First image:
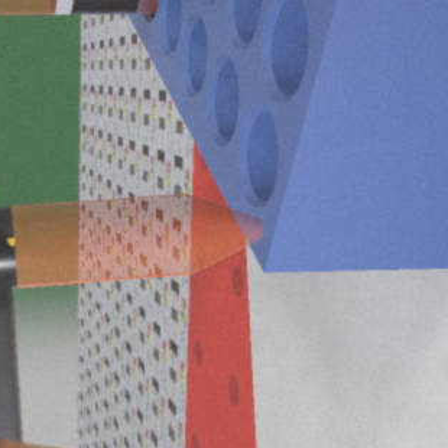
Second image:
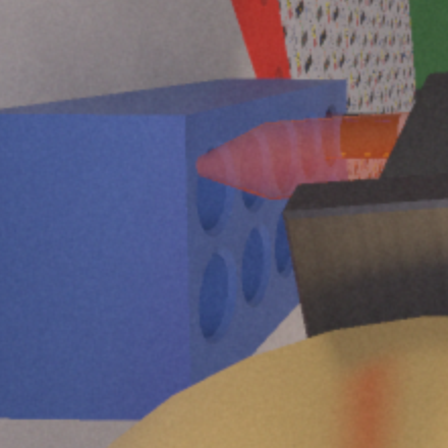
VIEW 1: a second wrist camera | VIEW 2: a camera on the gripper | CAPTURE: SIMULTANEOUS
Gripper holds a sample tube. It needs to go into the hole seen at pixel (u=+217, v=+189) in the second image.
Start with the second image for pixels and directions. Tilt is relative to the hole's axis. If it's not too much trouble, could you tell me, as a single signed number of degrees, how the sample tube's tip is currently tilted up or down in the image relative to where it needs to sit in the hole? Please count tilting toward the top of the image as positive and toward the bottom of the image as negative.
-5.0°
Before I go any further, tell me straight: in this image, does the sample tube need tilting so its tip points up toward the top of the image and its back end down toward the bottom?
Yes
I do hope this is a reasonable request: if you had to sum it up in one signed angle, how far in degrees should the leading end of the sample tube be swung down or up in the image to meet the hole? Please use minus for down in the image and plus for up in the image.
+5.0°
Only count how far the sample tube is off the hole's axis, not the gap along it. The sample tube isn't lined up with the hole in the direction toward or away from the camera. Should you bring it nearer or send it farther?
Farther
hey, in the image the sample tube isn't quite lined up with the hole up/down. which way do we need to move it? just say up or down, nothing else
down
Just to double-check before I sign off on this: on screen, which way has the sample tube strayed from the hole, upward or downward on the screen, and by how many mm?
Upward, 5.8 mm
